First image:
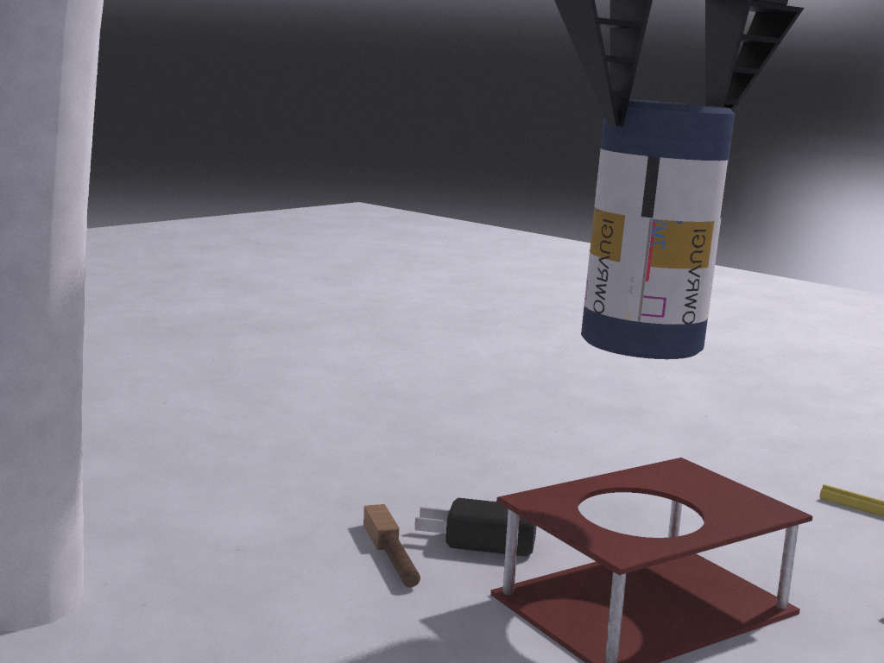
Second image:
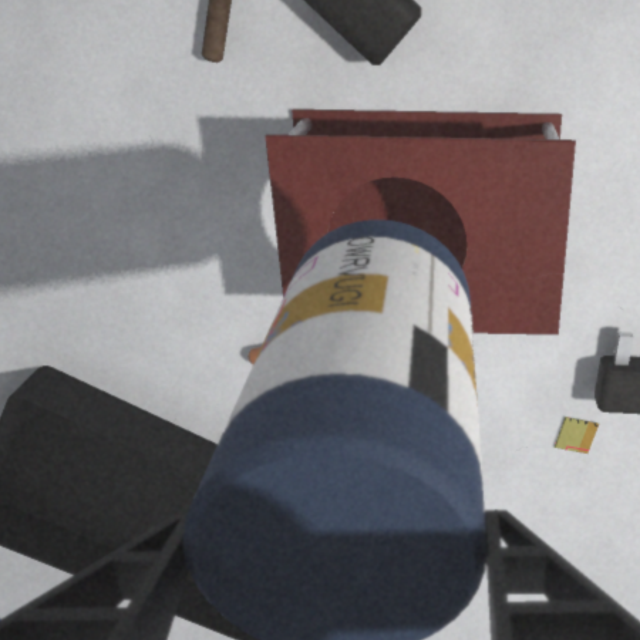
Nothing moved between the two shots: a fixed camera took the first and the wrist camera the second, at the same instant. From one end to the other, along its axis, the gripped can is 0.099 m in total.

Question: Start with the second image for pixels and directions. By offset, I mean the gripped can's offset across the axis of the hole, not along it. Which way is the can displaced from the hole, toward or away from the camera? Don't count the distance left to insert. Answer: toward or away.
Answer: toward
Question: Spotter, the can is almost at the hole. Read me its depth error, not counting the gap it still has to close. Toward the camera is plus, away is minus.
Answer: +11.3 mm
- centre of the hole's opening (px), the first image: (640, 511)
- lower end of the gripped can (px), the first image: (641, 344)
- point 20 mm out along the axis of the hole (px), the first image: (645, 466)
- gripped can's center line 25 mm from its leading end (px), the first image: (648, 285)
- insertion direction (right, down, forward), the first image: [-0.05, 0.97, 0.24]
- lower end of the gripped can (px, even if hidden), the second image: (381, 301)
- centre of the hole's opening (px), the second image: (397, 245)
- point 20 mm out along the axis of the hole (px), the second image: (392, 266)
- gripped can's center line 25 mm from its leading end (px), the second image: (374, 344)
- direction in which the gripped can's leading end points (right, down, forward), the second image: [-0.02, -0.47, 0.88]
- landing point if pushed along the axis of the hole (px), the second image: (402, 217)
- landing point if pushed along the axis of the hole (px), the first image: (626, 501)
